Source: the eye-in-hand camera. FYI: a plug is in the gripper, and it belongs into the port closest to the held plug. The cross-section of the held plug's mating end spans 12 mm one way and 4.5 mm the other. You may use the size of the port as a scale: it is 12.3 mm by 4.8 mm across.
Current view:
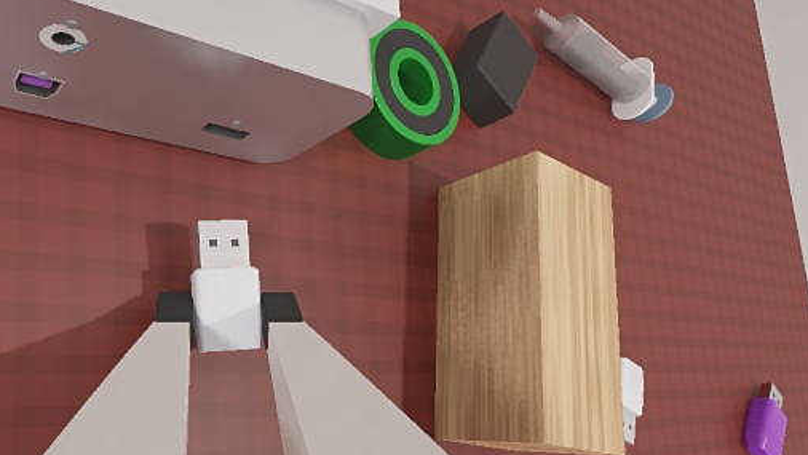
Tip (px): (220, 221)
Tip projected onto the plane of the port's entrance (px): (219, 131)
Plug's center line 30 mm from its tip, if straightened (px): (223, 345)
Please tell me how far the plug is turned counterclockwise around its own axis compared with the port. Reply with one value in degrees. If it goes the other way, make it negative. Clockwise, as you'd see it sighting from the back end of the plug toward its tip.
20
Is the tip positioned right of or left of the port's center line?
Left
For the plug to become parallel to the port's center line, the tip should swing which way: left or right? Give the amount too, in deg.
Right, 3°
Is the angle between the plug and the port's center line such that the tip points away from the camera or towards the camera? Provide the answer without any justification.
Towards
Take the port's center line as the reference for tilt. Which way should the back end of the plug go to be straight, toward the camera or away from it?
Toward the camera, by 4°.
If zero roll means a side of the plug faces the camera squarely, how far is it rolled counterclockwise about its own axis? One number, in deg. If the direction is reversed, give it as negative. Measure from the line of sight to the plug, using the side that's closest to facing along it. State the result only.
-12
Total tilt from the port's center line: 4°
